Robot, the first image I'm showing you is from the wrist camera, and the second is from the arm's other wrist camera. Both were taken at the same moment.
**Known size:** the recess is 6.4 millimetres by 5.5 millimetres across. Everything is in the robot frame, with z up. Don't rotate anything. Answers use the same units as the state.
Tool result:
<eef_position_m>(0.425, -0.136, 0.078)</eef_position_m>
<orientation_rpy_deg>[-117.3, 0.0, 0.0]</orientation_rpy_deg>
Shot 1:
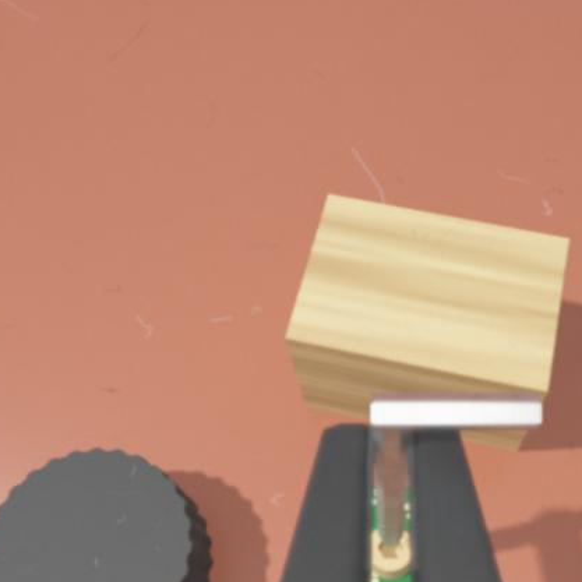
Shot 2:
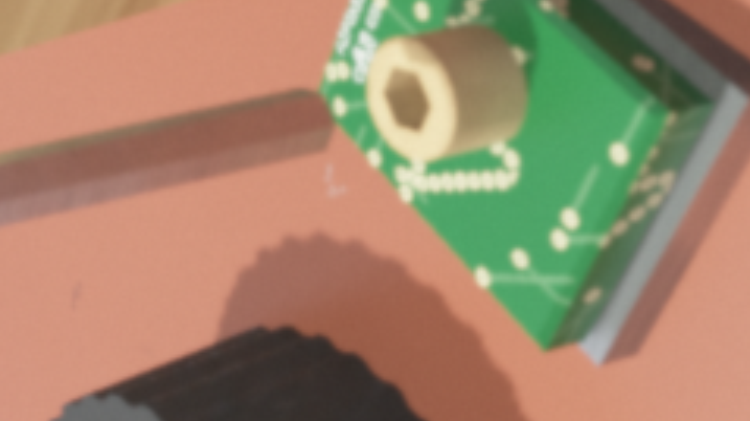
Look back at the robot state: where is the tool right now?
(0.425, -0.136, 0.078)
